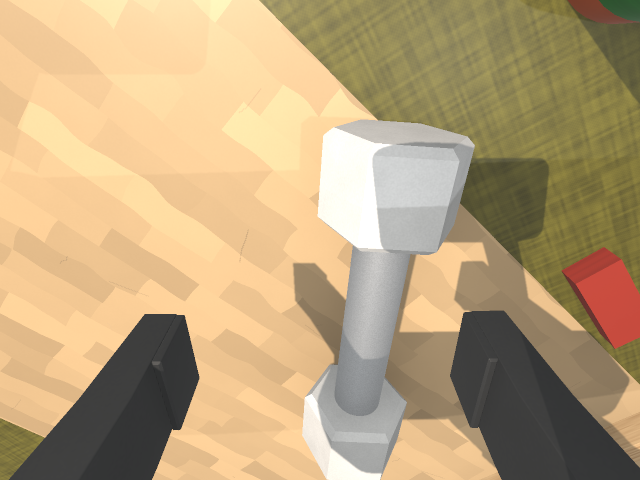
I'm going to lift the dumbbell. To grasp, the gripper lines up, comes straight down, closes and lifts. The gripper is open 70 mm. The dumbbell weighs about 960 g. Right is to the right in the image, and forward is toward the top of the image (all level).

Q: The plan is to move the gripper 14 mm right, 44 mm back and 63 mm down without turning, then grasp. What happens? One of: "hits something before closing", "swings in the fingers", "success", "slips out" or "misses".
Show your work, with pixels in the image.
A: Open fingertips: (279, 320) and (426, 318)
Their height above the table: 21 mm
Way in: clear.
The fingers overlap it by 15 mm from their tips.
Width at the pads: 24 mm
Once gripped, the pads press on it head-on.
Weight: about 960 g
Center of mass: (369, 323), 1 mm horizontally from the middle of where it's gripped
The pads can hold that.
Answer: success
